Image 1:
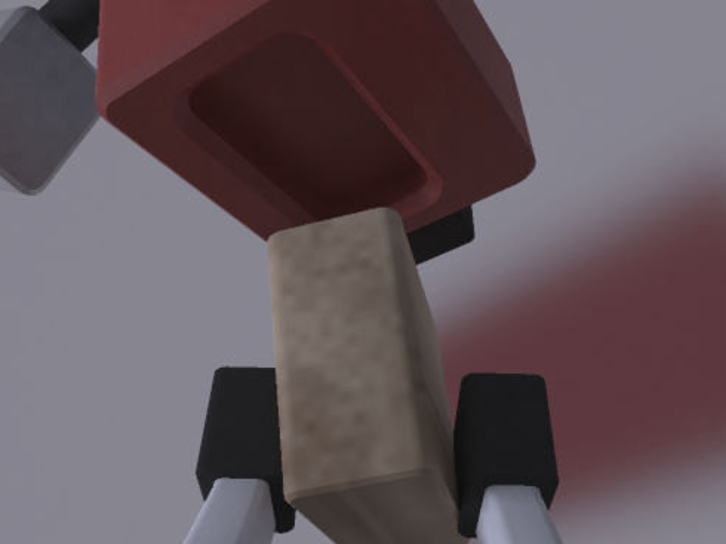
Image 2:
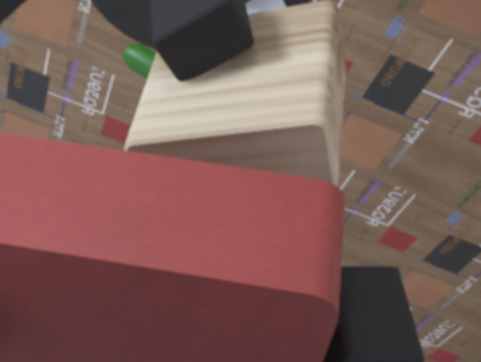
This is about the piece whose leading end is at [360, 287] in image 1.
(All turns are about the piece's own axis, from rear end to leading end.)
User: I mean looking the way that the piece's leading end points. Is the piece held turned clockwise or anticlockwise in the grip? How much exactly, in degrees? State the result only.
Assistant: anticlockwise, 13.1°
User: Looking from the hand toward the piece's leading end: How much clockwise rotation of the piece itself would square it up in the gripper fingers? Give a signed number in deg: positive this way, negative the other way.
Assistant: 13.1
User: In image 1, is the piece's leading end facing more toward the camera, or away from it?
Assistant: away
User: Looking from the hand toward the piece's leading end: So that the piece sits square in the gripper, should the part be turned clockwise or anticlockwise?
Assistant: clockwise
